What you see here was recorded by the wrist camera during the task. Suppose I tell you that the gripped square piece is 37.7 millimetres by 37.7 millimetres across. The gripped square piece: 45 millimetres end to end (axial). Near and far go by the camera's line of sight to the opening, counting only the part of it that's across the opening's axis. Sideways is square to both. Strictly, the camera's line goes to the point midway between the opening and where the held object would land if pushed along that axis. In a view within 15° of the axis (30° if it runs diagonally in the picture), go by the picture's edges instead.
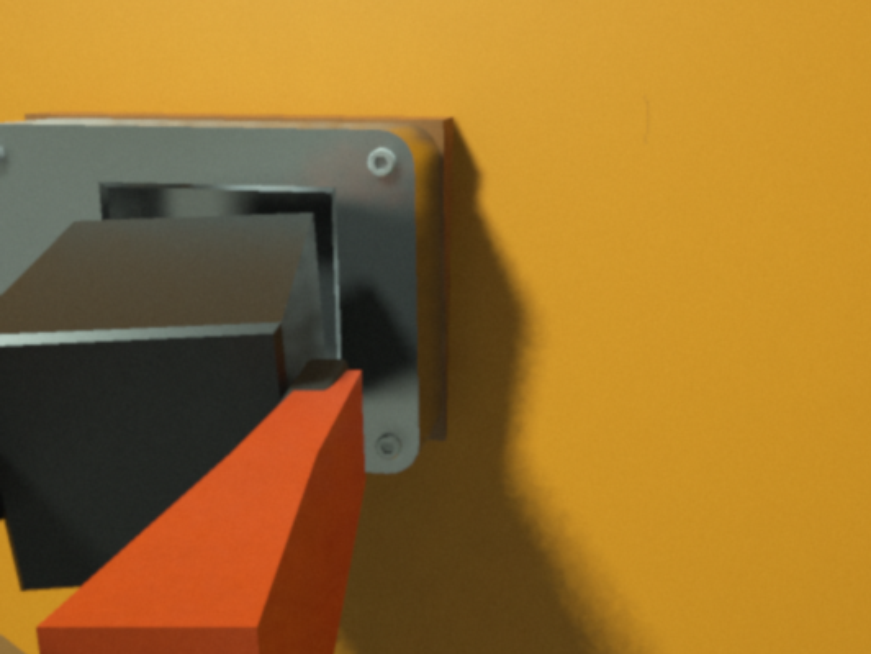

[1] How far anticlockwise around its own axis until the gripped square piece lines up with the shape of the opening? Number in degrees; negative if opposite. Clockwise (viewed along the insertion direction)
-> 0
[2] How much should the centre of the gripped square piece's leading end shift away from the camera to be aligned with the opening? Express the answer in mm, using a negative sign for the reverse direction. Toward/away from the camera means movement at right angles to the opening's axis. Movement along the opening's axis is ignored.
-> +2
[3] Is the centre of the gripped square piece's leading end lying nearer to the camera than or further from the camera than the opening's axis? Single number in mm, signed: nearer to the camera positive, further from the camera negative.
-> +2
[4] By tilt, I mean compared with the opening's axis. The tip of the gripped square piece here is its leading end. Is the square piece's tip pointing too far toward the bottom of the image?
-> No
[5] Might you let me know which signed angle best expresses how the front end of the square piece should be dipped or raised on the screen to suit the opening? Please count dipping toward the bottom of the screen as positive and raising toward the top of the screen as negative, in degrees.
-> +15°
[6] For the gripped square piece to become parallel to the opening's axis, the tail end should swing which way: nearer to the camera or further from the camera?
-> Further
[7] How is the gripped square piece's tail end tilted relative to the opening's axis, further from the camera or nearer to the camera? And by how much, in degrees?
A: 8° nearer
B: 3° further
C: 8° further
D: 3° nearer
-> A
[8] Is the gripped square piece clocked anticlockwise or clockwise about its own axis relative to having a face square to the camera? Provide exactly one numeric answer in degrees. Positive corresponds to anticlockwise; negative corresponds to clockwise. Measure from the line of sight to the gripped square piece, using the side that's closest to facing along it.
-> +28
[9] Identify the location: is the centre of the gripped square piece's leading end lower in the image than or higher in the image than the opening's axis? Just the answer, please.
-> Lower
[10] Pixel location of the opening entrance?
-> [221, 305]
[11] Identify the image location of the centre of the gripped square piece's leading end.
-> [210, 320]
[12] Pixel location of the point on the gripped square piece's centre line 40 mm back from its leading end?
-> [153, 444]
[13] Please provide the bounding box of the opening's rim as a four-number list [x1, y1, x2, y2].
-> [104, 187, 337, 422]
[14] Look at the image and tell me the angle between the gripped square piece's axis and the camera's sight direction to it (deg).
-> 26°
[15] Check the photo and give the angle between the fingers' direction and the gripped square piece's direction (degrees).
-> 10°
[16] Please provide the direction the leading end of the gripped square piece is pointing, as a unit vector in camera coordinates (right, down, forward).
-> [-0.11, -0.37, 0.92]
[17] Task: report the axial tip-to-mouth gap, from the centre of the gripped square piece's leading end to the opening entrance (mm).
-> 10 mm
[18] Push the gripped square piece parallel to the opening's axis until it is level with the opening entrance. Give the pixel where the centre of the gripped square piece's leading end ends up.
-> [234, 307]
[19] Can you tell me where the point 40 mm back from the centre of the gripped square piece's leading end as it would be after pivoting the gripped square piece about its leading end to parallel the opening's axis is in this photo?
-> [73, 395]
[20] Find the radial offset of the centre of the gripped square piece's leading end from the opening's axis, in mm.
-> 2 mm
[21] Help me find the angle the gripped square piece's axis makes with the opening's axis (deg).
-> 17°
